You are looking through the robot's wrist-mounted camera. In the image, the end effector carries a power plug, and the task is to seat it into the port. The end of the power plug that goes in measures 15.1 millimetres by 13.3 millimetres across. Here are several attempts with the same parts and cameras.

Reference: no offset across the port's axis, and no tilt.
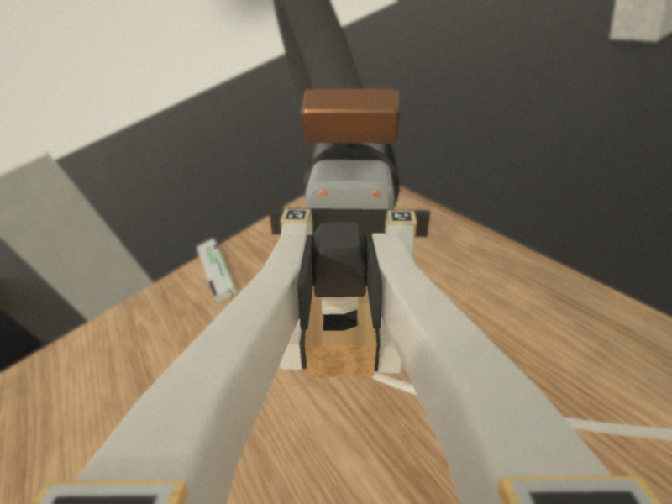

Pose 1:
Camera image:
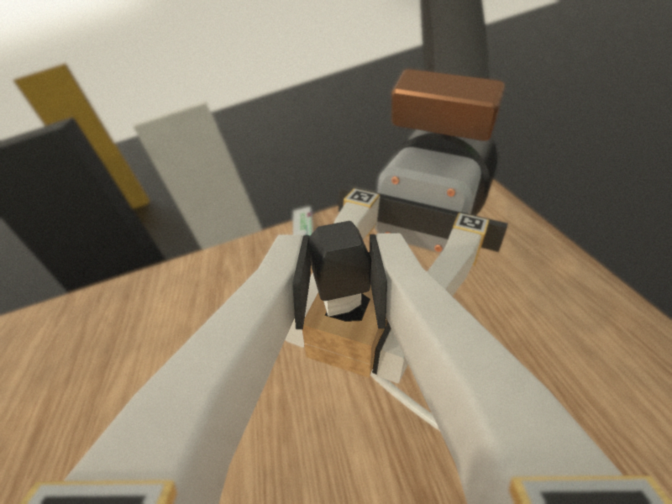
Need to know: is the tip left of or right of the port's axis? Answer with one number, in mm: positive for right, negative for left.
-3.2
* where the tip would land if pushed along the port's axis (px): (340, 299)
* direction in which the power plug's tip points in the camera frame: [0.02, 0.70, 0.71]

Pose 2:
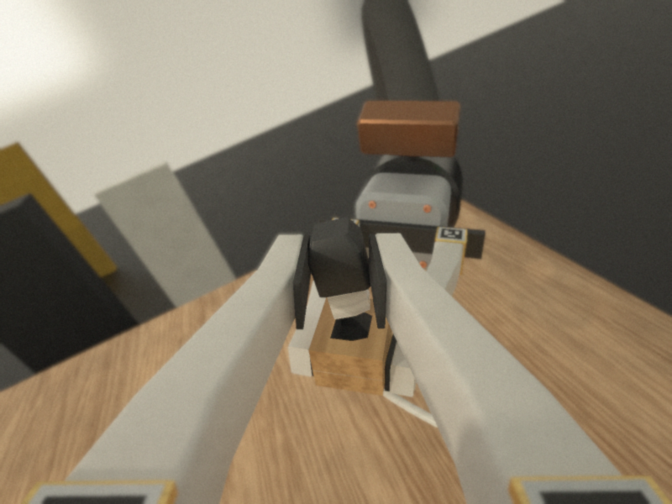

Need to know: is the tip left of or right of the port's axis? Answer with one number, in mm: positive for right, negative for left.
0.8
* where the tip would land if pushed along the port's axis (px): (353, 319)
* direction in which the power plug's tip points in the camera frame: [0.25, 0.83, 0.51]

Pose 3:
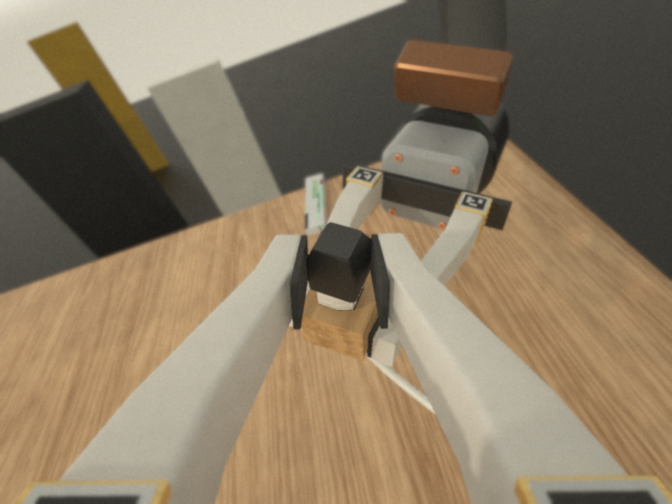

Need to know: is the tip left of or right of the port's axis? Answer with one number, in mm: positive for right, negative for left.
-0.4
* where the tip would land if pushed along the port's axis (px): (342, 296)
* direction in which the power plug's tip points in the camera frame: [0.05, 0.61, 0.79]

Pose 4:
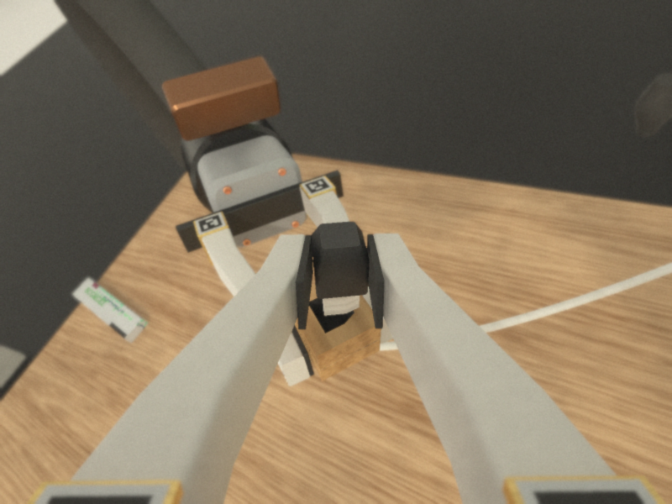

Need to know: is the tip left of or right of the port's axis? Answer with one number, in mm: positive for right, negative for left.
3.5
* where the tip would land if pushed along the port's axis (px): (340, 303)
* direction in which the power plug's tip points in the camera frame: [0.01, 0.72, 0.69]

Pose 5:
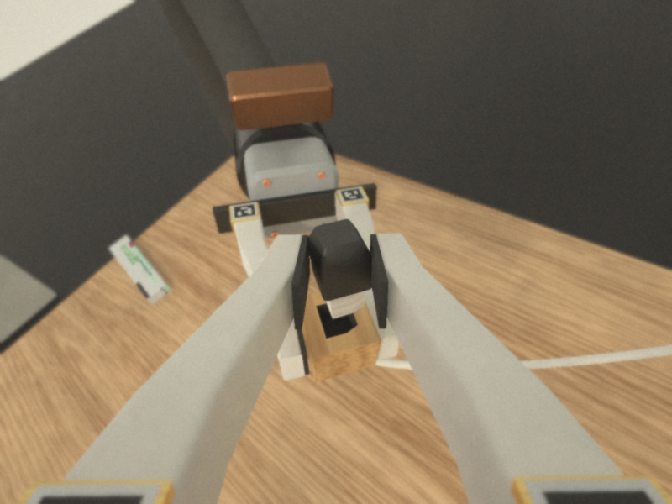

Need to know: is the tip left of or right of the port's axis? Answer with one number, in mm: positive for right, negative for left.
2.2
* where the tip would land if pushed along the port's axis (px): (342, 316)
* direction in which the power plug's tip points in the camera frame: [0.08, 0.75, 0.66]

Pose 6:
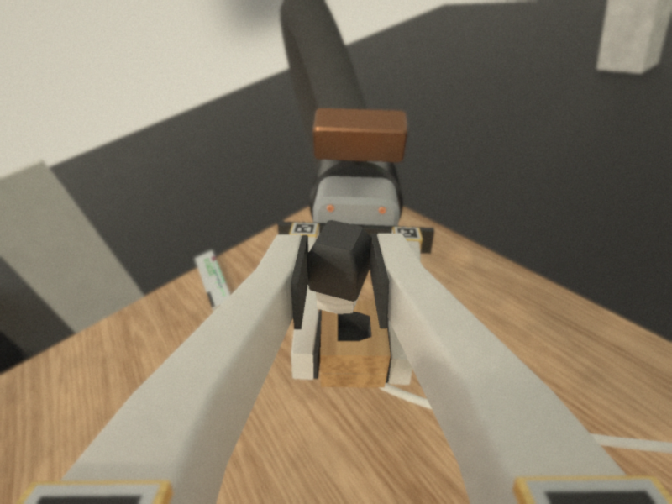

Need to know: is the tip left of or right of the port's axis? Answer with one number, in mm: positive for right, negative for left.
-6.2
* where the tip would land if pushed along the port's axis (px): (339, 326)
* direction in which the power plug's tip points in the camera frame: [0.01, 0.72, 0.69]

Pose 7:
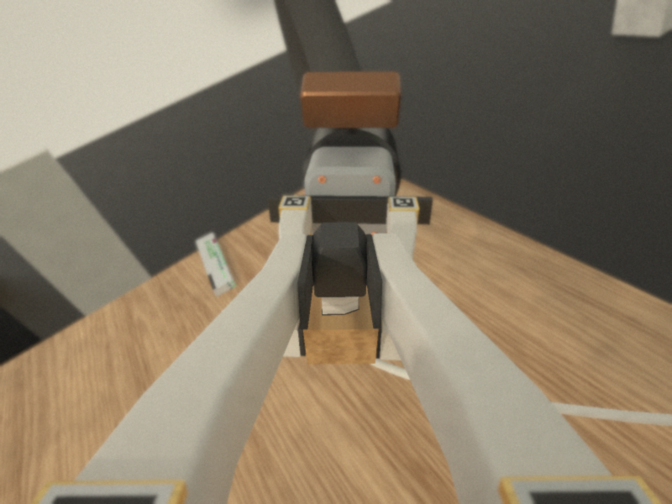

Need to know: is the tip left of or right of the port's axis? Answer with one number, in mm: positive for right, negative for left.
0.0
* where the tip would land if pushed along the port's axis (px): (340, 298)
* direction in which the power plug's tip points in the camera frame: [0.02, 0.72, 0.70]
